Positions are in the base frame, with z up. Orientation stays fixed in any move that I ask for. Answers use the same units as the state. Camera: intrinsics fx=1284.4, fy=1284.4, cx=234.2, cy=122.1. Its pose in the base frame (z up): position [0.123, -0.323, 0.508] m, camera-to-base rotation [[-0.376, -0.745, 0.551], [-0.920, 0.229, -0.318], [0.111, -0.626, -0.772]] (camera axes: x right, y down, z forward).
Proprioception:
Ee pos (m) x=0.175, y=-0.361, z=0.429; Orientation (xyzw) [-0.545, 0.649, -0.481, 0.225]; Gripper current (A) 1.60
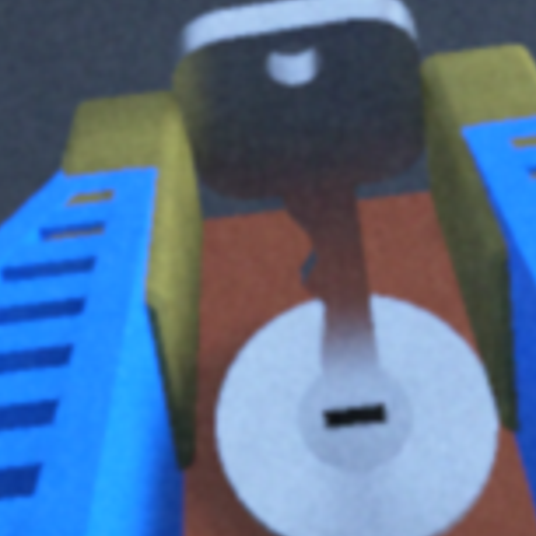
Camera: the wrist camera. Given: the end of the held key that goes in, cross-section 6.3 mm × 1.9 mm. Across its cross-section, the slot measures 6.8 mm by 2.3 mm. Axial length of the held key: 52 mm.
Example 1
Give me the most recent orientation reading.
[-0.545, 0.649, -0.481, 0.225]
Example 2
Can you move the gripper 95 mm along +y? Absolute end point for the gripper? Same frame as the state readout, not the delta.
x=0.175, y=-0.266, z=0.429
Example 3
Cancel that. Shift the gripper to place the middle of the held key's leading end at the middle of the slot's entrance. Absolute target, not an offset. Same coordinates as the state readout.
x=0.175, y=-0.363, z=0.421
